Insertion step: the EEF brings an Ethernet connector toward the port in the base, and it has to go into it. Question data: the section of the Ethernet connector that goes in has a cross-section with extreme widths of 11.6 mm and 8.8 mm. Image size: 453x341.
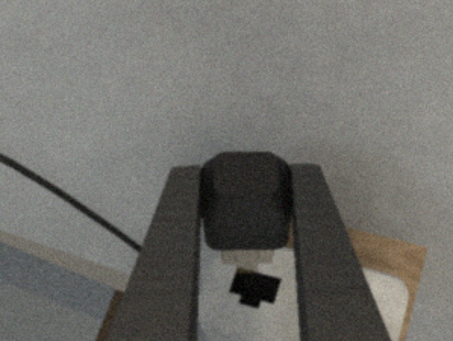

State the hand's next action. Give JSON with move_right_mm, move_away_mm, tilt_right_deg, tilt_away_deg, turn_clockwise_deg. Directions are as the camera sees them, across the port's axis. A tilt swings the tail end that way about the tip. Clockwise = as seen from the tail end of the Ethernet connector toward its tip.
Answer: {"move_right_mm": -0.3, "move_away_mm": 0.0, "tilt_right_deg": -6, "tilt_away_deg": -1, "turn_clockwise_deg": 19}
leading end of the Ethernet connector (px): (247, 251)
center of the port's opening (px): (255, 285)
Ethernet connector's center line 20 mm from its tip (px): (246, 210)
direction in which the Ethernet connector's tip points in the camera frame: [-0.02, 0.47, 0.88]
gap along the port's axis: 22.9 mm
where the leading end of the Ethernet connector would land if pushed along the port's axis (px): (256, 285)
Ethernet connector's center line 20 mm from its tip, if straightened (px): (237, 215)
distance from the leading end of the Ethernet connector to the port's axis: 0.3 mm
